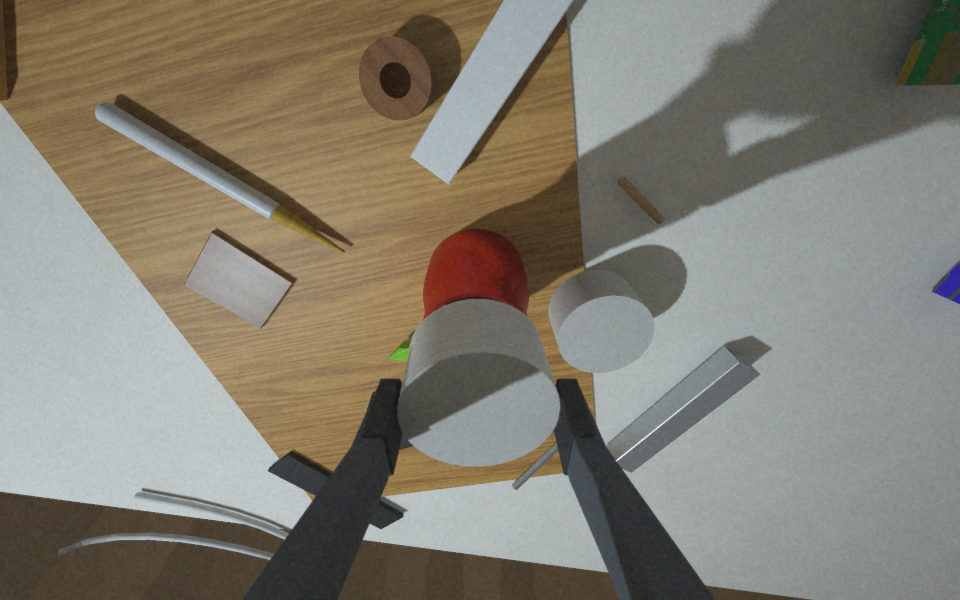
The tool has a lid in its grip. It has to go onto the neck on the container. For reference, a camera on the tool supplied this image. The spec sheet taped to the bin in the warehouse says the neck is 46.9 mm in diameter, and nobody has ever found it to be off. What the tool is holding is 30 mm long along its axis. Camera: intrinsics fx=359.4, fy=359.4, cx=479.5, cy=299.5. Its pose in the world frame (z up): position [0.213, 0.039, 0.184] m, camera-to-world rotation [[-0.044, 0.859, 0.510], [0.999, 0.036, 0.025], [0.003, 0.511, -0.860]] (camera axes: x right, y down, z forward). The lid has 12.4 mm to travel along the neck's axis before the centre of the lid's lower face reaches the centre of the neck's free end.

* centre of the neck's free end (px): (475, 343)
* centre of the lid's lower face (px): (476, 355)
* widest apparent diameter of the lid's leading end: 132 px
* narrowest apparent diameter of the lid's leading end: 103 px
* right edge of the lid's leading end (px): (541, 354)
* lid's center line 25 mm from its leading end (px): (478, 404)
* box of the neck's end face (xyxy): [421, 296, 529, 382]
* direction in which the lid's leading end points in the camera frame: [-0.04, -0.51, 0.86]
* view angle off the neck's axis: 38°
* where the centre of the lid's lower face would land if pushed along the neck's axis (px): (476, 336)
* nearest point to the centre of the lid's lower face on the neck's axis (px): (475, 362)
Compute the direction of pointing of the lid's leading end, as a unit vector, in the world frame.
[0.00, -0.04, -1.00]
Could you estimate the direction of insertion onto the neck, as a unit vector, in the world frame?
[0.00, 0.00, -1.00]
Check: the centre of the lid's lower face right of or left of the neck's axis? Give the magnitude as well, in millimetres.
0 mm
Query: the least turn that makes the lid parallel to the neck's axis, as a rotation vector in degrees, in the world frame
[2, 0, 0]
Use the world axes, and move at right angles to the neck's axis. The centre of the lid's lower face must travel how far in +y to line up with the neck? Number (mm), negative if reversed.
0
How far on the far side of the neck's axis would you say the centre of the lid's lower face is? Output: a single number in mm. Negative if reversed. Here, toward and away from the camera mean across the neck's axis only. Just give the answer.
-4
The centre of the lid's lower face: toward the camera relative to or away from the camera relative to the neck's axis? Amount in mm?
toward, 4 mm
